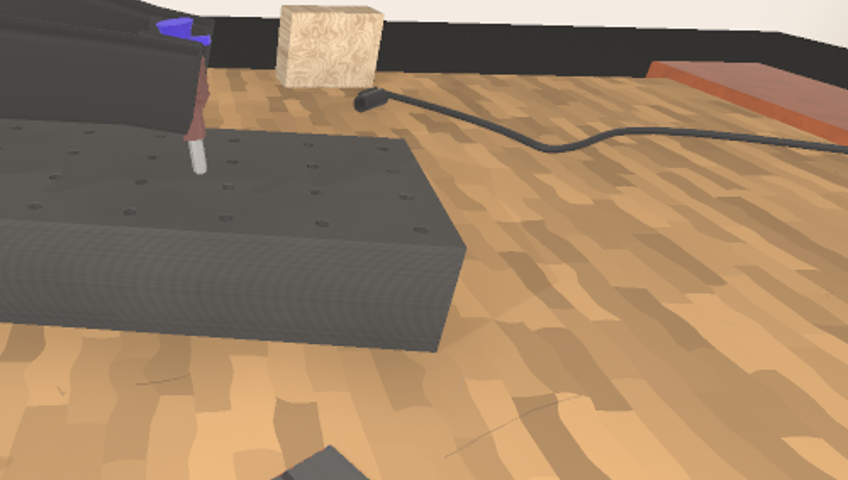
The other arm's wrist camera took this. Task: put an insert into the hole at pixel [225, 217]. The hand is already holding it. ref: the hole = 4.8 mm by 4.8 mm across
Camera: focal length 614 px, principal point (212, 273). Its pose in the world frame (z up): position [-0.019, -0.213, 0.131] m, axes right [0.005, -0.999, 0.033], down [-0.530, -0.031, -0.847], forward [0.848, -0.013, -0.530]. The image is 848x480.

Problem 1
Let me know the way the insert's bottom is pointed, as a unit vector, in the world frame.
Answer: [0.10, -0.18, -0.98]
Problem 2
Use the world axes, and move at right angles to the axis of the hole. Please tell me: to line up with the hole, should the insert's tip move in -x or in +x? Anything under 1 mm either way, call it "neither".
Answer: -x
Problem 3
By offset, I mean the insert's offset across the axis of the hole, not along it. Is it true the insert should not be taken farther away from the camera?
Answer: Yes
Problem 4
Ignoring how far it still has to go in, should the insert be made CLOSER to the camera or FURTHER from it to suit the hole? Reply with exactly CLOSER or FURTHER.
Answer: CLOSER
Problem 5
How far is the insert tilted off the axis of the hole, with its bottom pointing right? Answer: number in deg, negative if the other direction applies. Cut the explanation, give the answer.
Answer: 10.1
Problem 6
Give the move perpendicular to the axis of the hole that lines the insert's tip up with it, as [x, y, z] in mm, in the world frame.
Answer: [-4.0, -8.5, 0.0]
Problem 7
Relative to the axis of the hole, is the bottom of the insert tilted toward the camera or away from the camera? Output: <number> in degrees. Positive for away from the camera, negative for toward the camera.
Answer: 5.8
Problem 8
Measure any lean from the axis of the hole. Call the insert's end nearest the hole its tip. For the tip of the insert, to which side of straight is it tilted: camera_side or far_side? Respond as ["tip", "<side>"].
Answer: ["tip", "far_side"]
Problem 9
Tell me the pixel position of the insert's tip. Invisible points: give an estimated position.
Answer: (200, 171)
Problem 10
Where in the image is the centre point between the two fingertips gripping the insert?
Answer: (201, 75)
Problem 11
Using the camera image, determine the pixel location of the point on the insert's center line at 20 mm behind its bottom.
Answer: (190, 112)
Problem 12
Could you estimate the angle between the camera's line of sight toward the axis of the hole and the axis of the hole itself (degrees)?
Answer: 63.2
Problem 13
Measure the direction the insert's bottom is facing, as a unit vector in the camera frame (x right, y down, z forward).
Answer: [0.15, 0.78, 0.60]
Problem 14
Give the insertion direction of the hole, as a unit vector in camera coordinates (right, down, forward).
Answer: [-0.03, 0.85, 0.53]
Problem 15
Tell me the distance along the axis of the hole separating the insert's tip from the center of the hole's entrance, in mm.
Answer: 14.0
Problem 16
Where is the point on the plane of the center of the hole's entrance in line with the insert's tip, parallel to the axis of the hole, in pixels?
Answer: (199, 211)
